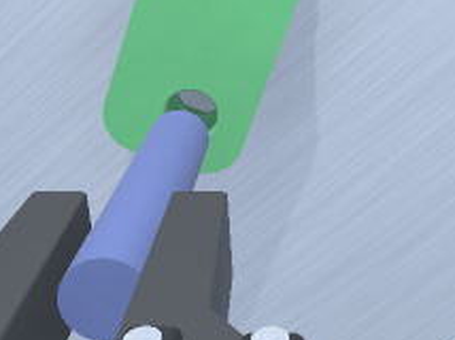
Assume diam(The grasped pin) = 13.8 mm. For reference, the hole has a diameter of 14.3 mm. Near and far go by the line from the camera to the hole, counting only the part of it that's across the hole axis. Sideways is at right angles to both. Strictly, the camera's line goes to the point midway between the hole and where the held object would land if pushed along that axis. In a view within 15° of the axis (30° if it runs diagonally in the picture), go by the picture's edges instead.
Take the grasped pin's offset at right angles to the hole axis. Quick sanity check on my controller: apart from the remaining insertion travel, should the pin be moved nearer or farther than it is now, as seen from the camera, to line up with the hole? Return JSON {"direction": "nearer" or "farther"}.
{"direction": "farther"}
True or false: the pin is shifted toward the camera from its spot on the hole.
True
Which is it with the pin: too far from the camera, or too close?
Too close to the camera, 7.6 mm.
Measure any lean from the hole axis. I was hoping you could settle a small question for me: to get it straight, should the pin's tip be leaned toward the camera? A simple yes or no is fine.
Yes
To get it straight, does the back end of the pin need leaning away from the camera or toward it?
Away from the camera
